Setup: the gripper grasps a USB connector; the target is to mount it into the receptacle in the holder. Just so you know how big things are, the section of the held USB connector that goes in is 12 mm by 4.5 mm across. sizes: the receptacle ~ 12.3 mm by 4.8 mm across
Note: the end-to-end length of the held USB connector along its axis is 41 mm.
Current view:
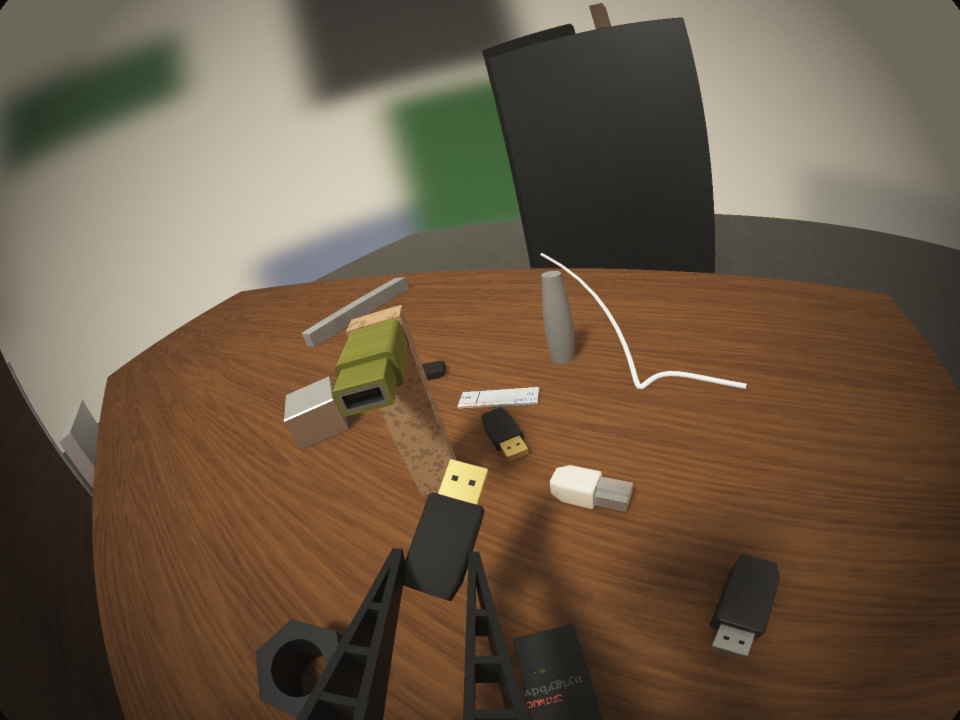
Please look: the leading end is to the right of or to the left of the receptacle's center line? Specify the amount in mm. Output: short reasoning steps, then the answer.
Leading end at [469, 466], receptacle at [362, 398]
Gap along the axis ≈ 8.9 mm
Pushed straight in, it lands at [466, 447]
Its miss has a component of 105.3 px right
Scale that way ≈ 3.25 px/mm
Offset = 105.3 / 3.25 = 32.4 mm
=> 32.4 mm right

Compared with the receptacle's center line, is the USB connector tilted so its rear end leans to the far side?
Yes

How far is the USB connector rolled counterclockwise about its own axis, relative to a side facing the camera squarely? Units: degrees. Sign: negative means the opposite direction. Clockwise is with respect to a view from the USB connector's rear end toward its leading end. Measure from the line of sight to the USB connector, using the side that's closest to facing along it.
9

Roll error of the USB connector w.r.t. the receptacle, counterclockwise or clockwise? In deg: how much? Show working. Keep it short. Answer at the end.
Across its leading end, its midline runs from [450, 461] to [488, 471]
Matched to the receptacle, that would run from [451, 462] to [487, 469]
So it's rolled about 13° clockwise
=> 13° clockwise

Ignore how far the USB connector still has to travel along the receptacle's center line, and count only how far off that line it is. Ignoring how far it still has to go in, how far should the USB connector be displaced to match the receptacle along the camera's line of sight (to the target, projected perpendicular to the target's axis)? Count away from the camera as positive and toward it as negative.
-17.8 mm

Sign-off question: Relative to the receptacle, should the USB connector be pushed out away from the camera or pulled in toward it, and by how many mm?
In toward the camera, 17.8 mm

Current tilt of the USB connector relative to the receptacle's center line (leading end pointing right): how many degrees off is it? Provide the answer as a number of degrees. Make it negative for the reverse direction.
20

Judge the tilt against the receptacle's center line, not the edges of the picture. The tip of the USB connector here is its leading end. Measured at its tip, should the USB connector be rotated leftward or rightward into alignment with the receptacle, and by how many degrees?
Leftward, 20°
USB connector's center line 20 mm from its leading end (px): [449, 526]
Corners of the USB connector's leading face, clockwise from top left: [450, 458], [488, 468], [488, 473], [451, 463]
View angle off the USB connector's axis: 71°
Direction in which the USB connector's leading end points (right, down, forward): [0.28, -0.77, 0.58]
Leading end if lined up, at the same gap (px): [358, 416]
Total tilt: 34°
